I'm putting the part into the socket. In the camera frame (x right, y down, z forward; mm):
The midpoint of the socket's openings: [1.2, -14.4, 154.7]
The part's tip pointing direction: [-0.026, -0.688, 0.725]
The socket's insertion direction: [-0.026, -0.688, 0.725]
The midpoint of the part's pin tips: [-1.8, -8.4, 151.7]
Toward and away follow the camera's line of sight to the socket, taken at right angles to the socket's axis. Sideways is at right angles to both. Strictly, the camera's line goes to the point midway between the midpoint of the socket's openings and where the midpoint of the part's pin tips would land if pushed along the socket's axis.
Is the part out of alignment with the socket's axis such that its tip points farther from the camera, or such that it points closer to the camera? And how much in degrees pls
0.0°

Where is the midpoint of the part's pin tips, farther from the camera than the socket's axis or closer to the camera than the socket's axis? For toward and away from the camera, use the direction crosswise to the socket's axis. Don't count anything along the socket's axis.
farther

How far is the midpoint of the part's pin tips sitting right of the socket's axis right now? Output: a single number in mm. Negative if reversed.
-3
